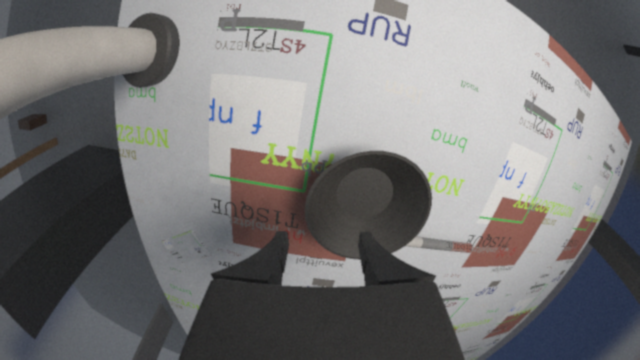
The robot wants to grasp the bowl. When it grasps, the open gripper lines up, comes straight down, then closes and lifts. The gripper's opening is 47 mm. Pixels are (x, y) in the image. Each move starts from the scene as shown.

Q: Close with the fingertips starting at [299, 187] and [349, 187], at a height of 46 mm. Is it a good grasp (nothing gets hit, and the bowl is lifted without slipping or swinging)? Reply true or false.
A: false

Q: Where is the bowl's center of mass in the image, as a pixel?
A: [367, 200]

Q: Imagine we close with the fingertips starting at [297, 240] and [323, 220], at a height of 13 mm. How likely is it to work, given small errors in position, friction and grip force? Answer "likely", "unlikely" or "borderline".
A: unlikely
